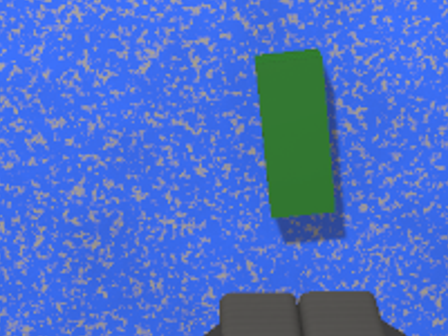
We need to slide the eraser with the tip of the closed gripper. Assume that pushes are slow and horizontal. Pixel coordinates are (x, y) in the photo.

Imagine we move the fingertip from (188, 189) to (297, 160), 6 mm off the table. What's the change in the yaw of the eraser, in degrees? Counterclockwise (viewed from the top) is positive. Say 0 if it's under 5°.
37

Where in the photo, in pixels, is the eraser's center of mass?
(294, 133)
